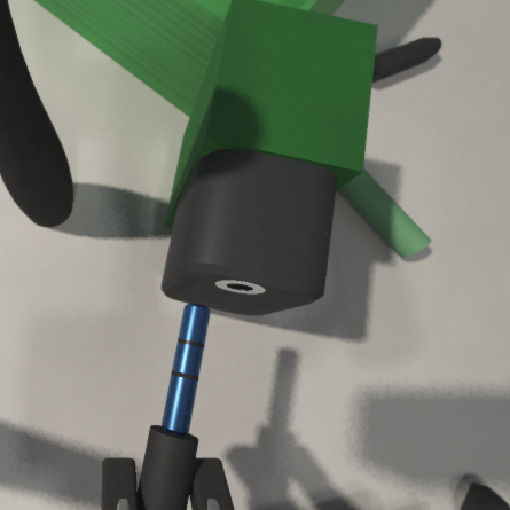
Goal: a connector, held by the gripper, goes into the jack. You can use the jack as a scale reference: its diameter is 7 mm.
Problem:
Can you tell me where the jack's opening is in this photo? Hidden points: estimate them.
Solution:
[239, 287]
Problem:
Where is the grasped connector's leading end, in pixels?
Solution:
[198, 305]
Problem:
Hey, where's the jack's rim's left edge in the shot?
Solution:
[226, 285]
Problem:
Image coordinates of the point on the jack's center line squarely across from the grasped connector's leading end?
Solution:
[234, 318]
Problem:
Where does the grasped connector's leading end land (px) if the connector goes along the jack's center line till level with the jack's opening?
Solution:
[204, 271]
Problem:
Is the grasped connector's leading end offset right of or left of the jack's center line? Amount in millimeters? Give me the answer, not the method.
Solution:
left, 9.2 mm
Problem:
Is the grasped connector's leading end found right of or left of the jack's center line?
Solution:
left
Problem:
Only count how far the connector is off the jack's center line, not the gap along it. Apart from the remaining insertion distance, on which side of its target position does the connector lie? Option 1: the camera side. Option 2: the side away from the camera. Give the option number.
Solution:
1
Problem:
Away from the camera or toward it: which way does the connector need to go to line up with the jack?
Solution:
away
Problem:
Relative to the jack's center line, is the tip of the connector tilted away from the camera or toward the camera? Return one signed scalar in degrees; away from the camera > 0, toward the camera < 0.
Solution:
-1
